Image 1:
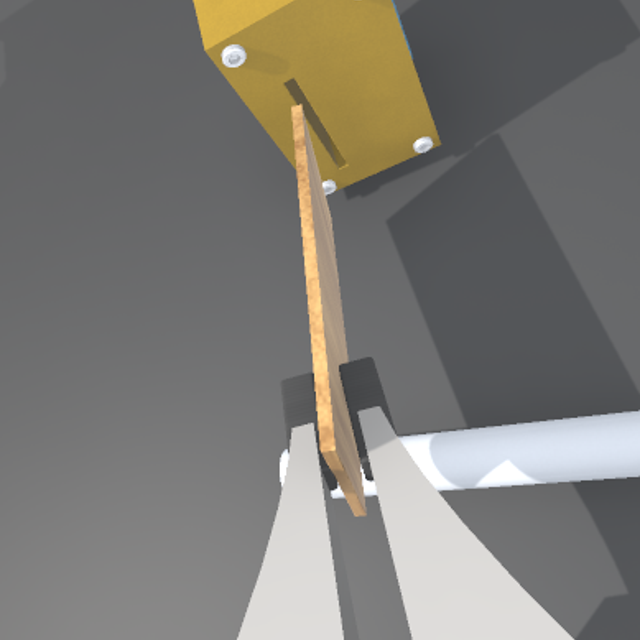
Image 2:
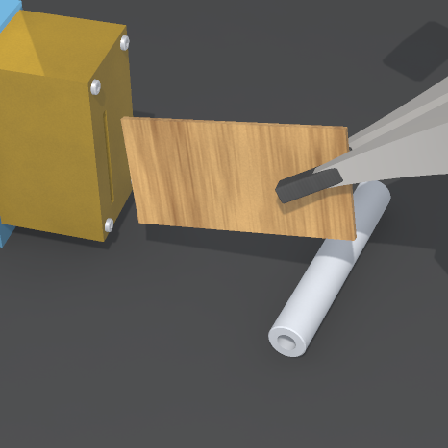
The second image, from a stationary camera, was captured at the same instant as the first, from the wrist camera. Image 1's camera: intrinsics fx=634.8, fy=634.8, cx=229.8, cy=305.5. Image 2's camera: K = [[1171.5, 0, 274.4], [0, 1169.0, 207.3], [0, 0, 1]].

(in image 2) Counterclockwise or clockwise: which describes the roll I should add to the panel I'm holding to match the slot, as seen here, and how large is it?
Counterclockwise, 11°.

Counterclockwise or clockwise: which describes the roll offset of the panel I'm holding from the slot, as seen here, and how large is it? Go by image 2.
Clockwise, 11°.

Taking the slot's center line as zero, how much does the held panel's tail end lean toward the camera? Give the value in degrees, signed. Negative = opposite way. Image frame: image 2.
12

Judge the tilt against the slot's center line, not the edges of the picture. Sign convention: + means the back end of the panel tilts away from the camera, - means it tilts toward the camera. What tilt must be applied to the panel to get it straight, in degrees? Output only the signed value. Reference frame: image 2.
+12

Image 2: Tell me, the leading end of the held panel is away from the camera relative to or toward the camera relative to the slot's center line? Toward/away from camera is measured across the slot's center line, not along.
Toward

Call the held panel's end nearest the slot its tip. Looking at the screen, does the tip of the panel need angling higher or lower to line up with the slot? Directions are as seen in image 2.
Higher

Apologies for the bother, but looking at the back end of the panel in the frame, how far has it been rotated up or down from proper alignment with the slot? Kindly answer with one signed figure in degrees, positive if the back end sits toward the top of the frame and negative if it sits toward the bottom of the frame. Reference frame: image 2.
+5°

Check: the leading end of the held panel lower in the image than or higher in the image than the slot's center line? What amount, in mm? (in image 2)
Lower, 4 mm

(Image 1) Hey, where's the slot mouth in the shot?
[318, 128]

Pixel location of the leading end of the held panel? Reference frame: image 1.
[313, 166]

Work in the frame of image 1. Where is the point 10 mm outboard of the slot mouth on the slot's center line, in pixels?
[326, 153]

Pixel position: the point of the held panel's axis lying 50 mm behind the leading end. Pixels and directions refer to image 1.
[327, 302]

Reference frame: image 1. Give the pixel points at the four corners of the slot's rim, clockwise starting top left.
[283, 83], [294, 78], [347, 165], [338, 169]

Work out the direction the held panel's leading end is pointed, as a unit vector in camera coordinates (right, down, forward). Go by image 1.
[0.00, -0.84, 0.55]

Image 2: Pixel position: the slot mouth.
[108, 158]

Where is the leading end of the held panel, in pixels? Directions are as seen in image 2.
[131, 170]

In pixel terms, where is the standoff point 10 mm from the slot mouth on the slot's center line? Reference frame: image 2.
[130, 162]

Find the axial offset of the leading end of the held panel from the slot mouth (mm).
12 mm

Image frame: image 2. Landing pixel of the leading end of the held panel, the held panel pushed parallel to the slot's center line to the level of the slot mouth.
[104, 166]

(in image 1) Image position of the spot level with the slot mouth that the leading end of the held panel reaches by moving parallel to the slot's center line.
[304, 136]

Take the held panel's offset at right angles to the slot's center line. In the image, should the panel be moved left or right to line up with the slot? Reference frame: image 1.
Right

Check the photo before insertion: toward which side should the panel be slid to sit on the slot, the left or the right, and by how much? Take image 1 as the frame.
The right, 5 mm
